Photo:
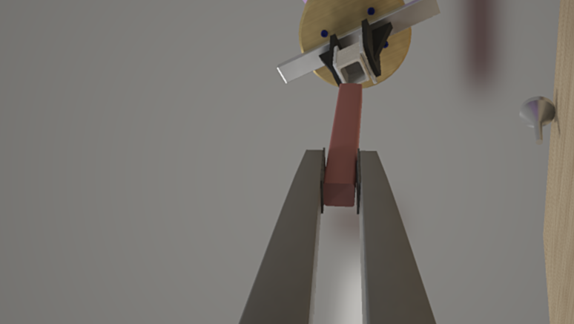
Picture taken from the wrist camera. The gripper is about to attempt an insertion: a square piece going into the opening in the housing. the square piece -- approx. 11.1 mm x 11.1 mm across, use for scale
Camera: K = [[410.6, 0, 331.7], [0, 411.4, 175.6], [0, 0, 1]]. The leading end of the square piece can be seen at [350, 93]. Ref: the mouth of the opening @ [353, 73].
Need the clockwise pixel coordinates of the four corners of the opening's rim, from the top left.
[339, 69], [358, 60], [367, 78], [348, 86]
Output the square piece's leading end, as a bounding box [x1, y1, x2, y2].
[339, 83, 362, 103]
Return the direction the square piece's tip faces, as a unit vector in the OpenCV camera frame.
[0.09, -0.64, 0.76]
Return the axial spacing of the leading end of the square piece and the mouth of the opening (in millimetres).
30.1 mm
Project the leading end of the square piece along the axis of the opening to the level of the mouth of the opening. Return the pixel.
[350, 68]
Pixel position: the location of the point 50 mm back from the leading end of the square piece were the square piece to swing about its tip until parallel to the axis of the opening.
[350, 151]
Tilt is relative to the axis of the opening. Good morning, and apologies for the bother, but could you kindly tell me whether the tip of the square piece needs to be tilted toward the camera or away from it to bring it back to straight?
Away
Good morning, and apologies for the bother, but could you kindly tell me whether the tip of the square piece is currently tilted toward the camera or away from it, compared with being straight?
Toward
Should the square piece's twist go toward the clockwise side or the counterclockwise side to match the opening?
counterclockwise
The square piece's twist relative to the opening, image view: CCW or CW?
CW
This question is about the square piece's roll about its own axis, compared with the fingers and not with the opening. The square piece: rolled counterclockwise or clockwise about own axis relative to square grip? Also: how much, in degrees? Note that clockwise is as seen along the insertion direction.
counterclockwise, 3 degrees
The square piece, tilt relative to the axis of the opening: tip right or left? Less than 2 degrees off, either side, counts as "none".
right
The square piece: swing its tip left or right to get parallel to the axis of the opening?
left
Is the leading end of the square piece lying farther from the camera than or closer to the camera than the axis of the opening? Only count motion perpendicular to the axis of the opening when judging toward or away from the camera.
closer
